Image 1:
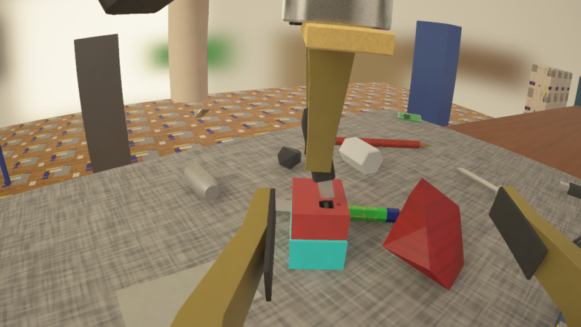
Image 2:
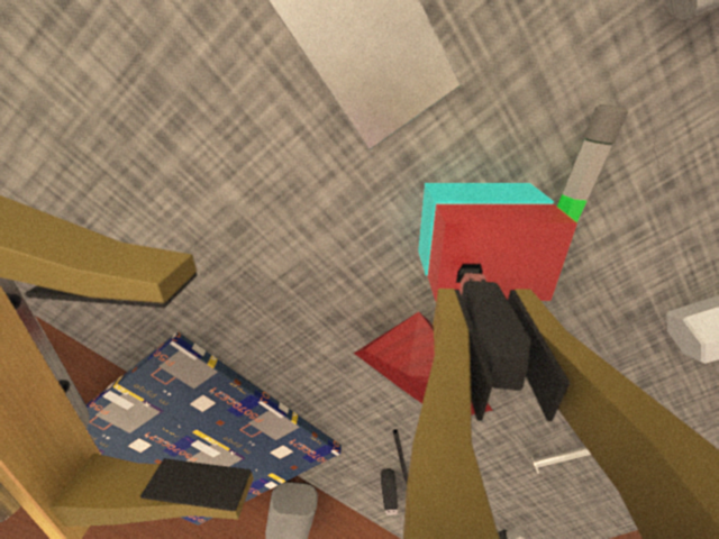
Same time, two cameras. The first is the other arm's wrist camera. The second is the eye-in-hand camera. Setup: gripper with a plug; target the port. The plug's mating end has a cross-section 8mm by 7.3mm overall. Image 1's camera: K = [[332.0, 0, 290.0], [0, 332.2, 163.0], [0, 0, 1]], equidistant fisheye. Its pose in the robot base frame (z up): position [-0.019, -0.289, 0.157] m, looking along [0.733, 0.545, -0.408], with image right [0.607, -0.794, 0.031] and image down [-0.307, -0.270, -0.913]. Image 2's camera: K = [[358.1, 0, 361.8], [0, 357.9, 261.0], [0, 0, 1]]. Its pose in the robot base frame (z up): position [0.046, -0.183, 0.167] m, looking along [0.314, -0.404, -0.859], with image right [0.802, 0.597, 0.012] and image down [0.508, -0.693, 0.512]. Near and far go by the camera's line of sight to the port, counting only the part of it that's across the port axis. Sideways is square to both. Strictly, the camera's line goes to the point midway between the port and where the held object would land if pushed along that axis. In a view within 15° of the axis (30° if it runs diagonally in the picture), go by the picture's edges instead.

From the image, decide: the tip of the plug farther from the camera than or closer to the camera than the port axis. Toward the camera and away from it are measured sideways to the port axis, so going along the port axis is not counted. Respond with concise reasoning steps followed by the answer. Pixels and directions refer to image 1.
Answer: Image 1: leading end at (327, 193), port at (326, 204)
Image 2: leading end at (473, 284), port at (469, 273)
Let g be the gap along the axis, d the offset away from image 1's camera, and s the offset to the right in image 1
s ≈ -0.1 mm
In image 1 it looks 5.6 mm out along the axis: 0.86 g + 0.51 d = 5.6
In image 2 it looks -0.6 mm across the axis (right is positive): 0.79 d - 0.61 s = -0.6
Solving: g = 7.0 mm, d = -0.8 mm
Answer: Closer
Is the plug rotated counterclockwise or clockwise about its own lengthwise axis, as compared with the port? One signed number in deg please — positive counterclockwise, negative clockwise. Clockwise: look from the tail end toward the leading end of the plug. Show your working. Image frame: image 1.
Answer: Across its leading end, its midline runs from (320, 194) to (333, 192)
Matched to the port, that would run from (320, 194) to (333, 192)
So it's rolled about 0°
Answer: 0
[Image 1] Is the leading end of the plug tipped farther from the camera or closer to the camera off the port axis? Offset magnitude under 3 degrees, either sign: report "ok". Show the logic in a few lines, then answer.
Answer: Leading end at (327, 193)
10 mm back along its center line: (324, 178)
If it were straight, that would be at (328, 176)
The difference has a component of 1.7 px closer to the camera
At about 0.86 px/mm, that's 1.7 / 0.86 = 2.0 mm
Its tail end leans asin(2.0 / 10) = 12° that way, so its leading end points farther from the camera
Answer: Farther
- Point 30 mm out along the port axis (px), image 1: (331, 152)
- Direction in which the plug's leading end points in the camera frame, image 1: [0.20, 0.82, 0.54]
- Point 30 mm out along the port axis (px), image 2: (500, 333)
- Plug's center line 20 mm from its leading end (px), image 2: (483, 310)
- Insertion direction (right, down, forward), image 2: [-0.01, -0.51, 0.86]
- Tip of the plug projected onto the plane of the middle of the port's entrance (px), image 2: (467, 272)
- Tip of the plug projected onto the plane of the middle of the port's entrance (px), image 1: (326, 205)
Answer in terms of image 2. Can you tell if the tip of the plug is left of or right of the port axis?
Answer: Left
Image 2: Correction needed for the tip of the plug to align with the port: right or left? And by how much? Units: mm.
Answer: 0.6 mm right
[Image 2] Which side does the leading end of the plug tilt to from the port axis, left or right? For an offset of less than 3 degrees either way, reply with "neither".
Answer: neither
